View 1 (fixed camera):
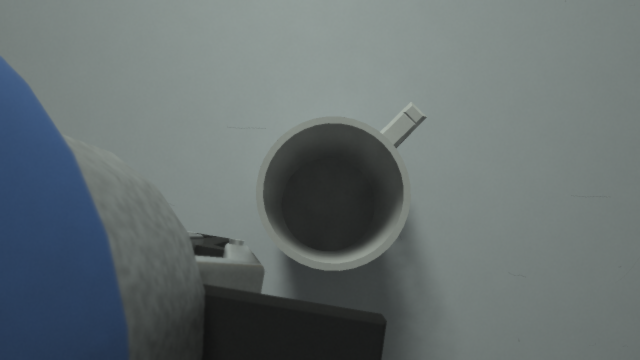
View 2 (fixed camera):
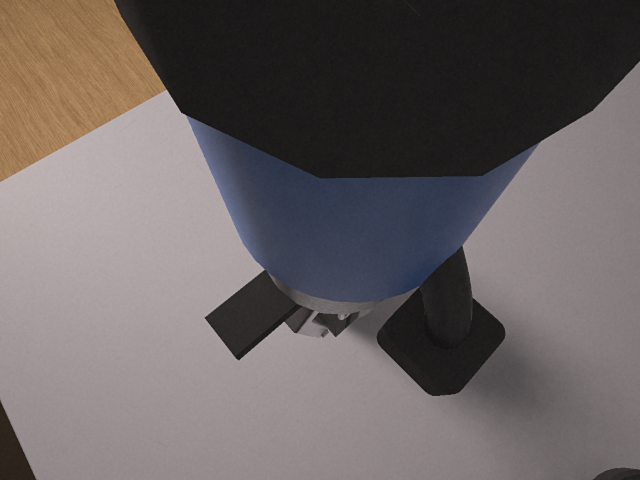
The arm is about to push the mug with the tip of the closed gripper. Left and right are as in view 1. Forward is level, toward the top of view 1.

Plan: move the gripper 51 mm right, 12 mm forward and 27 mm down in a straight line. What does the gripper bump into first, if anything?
The mug
